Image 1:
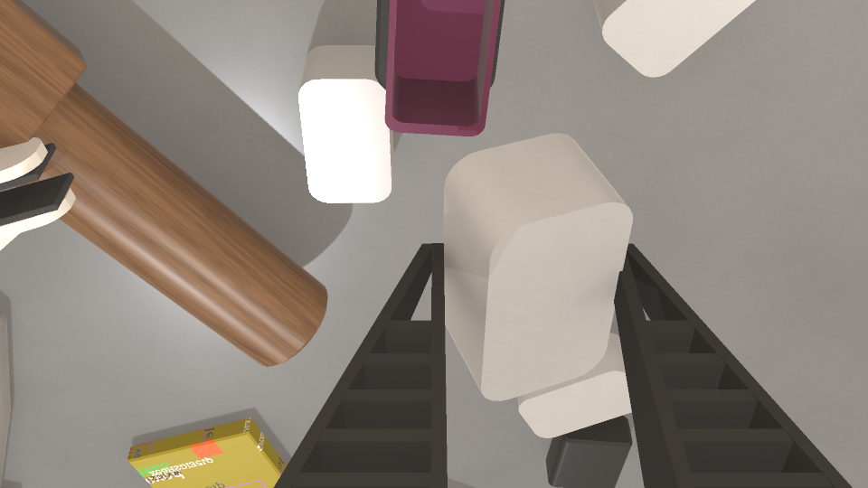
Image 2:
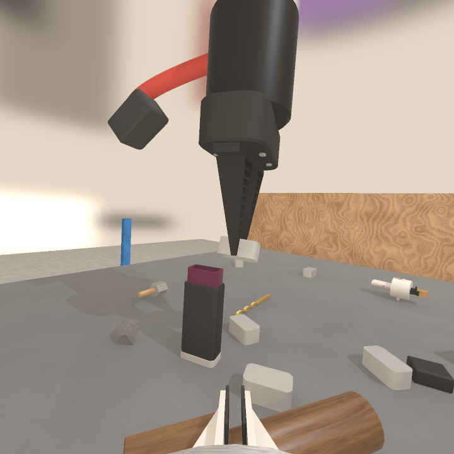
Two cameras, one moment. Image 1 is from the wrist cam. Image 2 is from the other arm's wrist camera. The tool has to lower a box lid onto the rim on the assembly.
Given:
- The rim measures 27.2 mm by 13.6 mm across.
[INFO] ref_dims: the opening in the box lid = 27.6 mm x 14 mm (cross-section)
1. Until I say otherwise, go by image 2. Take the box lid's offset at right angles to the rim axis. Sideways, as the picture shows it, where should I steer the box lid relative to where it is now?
Further left

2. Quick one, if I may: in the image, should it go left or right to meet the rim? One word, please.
left

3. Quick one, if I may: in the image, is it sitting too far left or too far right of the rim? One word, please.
right

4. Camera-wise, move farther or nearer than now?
Nearer

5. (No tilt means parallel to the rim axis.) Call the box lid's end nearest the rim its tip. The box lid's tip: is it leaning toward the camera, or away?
toward

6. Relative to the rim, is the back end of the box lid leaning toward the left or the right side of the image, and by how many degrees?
Toward the right side, 9 degrees

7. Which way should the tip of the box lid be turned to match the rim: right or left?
Right

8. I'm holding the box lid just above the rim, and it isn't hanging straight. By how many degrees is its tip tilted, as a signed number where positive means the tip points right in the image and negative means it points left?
-9°
